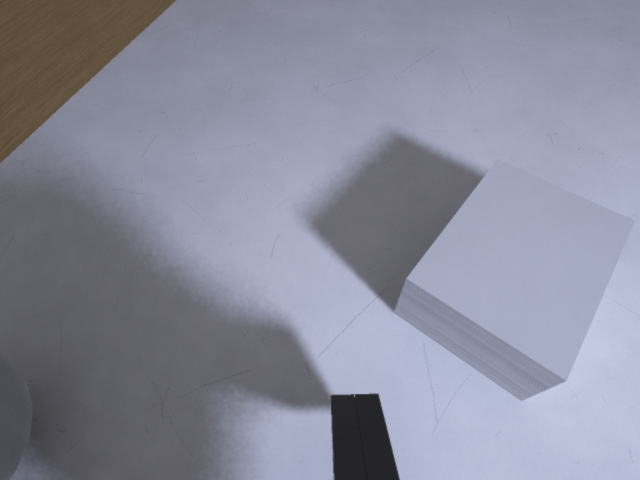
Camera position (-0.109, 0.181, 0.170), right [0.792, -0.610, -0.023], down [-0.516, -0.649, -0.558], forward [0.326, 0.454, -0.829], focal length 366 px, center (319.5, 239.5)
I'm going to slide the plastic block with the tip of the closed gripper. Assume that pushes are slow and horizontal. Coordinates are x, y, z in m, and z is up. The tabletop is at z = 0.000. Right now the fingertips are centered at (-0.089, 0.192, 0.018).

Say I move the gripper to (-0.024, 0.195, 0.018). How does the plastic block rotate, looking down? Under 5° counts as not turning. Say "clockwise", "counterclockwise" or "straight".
straight
